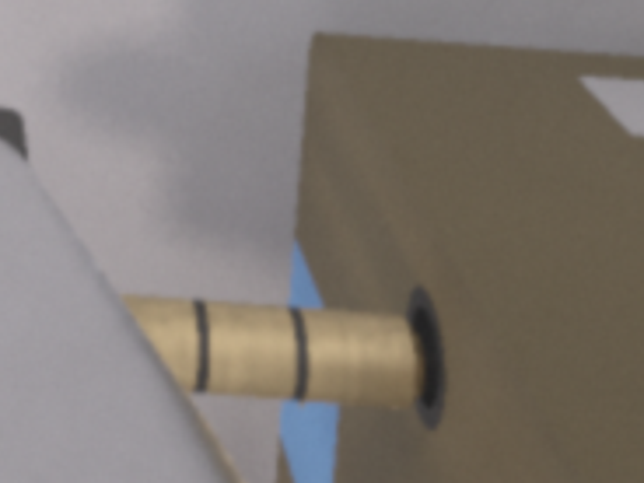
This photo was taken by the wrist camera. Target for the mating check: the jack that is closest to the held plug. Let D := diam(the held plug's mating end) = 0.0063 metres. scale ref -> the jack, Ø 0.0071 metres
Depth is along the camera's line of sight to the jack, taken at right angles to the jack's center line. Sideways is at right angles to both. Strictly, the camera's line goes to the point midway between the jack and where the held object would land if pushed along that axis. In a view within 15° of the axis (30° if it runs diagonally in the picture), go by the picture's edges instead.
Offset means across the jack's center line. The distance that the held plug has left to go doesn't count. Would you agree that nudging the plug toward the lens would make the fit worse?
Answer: Yes

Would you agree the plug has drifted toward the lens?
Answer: Yes
